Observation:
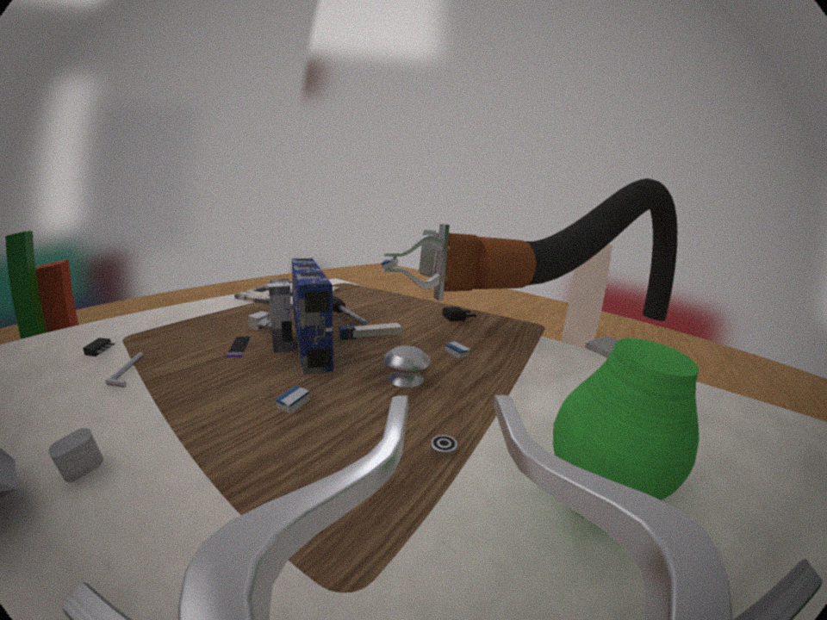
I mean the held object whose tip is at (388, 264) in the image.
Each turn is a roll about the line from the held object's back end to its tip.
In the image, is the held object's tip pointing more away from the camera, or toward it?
toward
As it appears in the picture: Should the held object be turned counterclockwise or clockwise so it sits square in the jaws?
clockwise
